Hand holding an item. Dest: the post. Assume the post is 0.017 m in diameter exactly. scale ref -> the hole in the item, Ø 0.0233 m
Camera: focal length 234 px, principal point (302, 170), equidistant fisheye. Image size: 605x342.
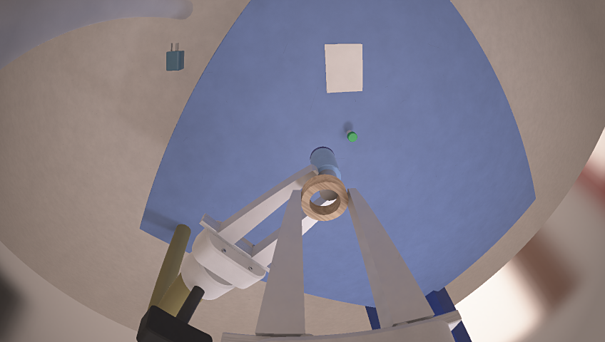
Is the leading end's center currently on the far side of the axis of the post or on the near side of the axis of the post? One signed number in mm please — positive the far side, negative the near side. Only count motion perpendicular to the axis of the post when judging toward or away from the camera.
0.5
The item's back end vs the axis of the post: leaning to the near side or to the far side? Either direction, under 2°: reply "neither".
neither
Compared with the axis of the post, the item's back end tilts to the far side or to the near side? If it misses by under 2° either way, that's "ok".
ok
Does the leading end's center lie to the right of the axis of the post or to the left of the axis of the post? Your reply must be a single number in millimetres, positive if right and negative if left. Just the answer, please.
-5.5
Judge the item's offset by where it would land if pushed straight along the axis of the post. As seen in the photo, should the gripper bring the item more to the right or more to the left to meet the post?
It should bring it more to the right.
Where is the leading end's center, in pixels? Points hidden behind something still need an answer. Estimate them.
(323, 194)
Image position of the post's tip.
(330, 191)
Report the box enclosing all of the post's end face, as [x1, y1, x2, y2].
[319, 182, 340, 200]
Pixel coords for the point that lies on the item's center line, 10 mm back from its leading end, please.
(324, 201)
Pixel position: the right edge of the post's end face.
(340, 189)
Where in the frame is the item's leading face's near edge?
(319, 174)
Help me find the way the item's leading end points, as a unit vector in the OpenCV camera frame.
[-0.02, -0.46, 0.89]
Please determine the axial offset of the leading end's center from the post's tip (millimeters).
0.3 mm
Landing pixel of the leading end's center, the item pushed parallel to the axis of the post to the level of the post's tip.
(323, 193)
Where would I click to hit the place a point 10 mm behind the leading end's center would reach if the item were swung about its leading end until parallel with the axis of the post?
(324, 201)
